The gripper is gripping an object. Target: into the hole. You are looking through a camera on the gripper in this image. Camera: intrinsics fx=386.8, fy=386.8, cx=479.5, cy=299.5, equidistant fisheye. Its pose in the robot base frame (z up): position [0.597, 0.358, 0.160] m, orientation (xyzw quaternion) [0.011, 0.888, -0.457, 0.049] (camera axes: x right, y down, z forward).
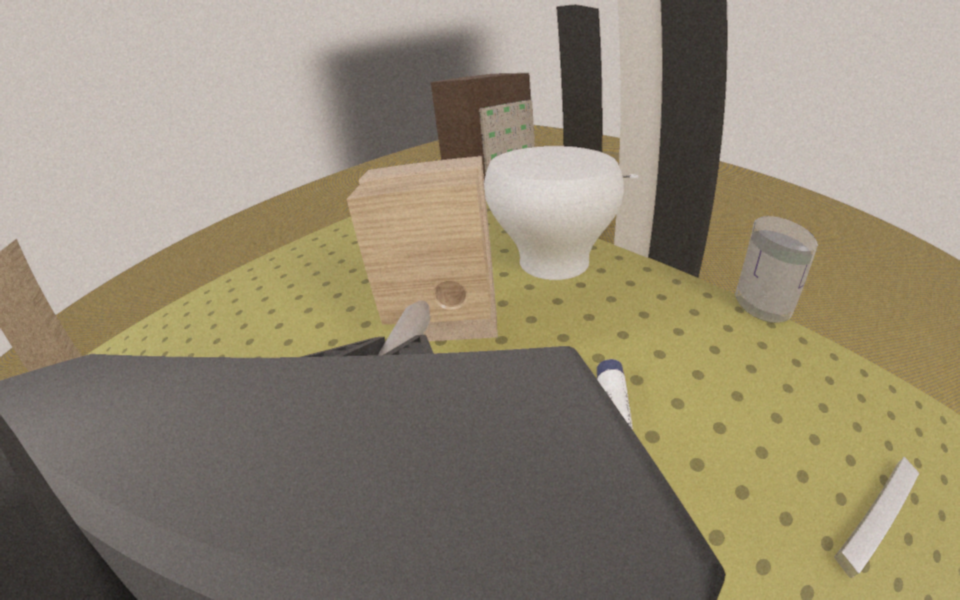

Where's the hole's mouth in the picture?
(450, 295)
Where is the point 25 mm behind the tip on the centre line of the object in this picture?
(404, 339)
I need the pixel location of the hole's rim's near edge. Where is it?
(453, 283)
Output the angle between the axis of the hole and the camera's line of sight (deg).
35 degrees
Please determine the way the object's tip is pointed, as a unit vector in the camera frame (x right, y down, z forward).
[0.22, -0.58, 0.78]
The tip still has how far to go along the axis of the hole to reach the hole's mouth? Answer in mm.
8 mm
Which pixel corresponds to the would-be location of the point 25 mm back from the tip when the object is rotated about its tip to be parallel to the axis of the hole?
(415, 339)
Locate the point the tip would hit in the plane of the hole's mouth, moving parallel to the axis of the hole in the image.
(425, 296)
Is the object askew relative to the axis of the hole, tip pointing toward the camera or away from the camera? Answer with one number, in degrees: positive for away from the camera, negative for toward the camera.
-3
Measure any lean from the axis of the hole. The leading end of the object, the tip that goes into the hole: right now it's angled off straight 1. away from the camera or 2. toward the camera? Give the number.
2
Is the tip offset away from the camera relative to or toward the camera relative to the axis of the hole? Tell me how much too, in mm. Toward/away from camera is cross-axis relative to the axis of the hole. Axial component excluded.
Away, 4 mm
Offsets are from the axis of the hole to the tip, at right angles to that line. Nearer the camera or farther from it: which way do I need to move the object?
Nearer the camera.
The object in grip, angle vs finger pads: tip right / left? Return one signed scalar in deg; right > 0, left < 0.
11
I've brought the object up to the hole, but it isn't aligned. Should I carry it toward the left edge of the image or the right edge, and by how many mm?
The right edge, 12 mm
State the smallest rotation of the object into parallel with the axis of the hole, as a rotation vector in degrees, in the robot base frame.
[0, 0, 11]
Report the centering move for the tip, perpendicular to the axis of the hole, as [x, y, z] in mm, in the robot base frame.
[-13.0, 0.0, -0.5]
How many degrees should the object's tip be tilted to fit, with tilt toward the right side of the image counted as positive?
-11°
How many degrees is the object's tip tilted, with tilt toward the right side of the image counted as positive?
11°
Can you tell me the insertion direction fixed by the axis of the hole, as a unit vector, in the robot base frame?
[0.00, -1.00, 0.00]
